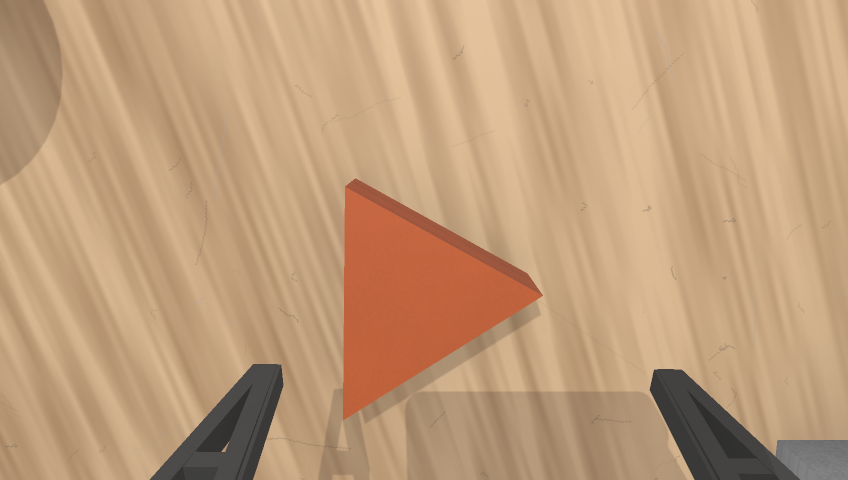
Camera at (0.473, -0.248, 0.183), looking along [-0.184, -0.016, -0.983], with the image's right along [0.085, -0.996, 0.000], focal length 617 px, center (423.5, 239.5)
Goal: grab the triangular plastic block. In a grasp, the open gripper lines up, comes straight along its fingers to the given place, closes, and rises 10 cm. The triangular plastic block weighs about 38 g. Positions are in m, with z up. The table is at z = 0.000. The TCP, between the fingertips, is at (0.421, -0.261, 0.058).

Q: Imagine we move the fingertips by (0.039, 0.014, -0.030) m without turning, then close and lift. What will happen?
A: The fingers miss it, and close on air.

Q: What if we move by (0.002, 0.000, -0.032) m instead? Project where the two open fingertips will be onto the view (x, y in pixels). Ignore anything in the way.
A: (309, 319) and (609, 323)
